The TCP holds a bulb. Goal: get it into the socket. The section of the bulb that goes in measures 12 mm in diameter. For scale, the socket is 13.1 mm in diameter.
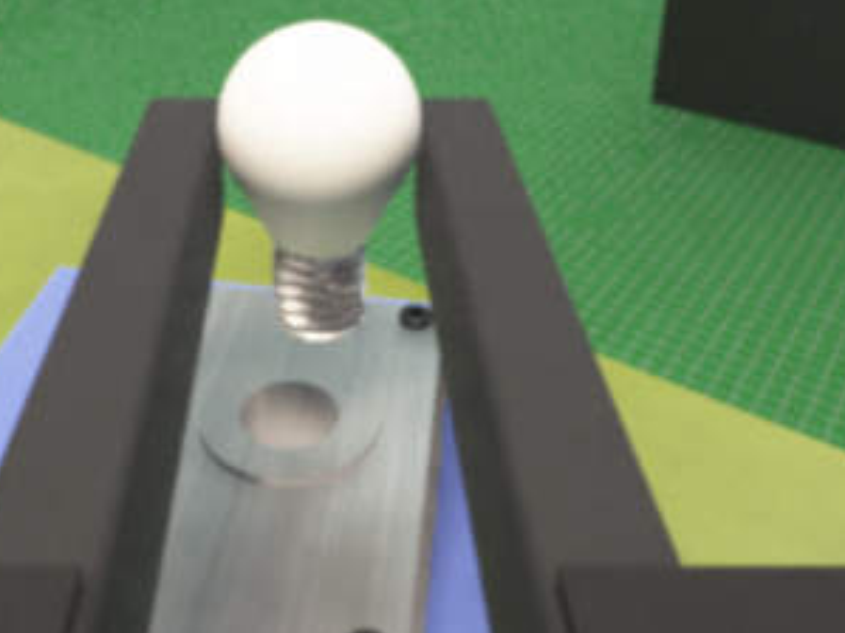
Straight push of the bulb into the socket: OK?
Not yet. Tilt the bulb's back end 2.1° towards the camera, pivoting on its lower end. Move the bulb 4 mm left and 1 mm towards the camera. Then guide it straight in.
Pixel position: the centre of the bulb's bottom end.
[319, 316]
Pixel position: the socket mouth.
[289, 413]
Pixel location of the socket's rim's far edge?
[290, 381]
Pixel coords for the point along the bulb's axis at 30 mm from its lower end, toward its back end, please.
[319, 97]
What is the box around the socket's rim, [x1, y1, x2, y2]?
[240, 381, 338, 448]
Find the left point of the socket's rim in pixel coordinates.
[240, 413]
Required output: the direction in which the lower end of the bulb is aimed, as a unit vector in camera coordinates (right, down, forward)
[0.00, 0.93, 0.37]
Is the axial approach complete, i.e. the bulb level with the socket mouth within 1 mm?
No
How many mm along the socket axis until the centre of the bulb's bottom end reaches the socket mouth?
15 mm
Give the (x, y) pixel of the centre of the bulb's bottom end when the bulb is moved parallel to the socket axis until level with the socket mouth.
[319, 408]
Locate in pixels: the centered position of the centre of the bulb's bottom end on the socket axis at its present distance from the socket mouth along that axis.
[288, 320]
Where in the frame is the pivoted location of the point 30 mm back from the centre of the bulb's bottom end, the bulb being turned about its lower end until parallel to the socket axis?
[319, 101]
